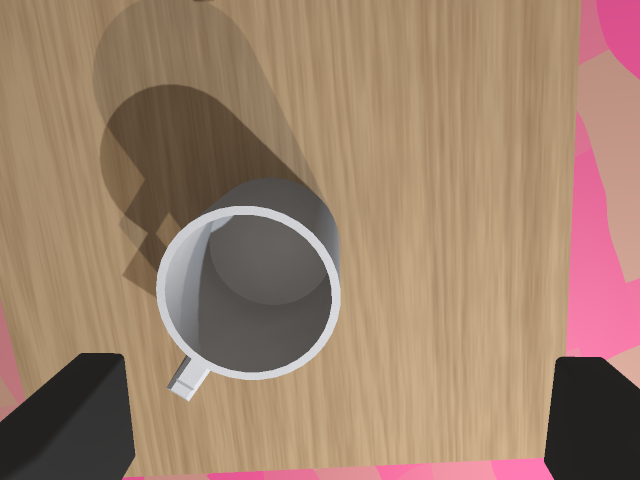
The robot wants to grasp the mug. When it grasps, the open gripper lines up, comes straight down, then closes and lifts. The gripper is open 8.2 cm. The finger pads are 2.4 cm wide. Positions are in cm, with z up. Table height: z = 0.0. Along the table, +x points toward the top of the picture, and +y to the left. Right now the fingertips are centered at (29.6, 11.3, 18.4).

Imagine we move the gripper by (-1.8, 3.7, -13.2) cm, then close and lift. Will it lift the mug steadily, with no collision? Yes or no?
Yes
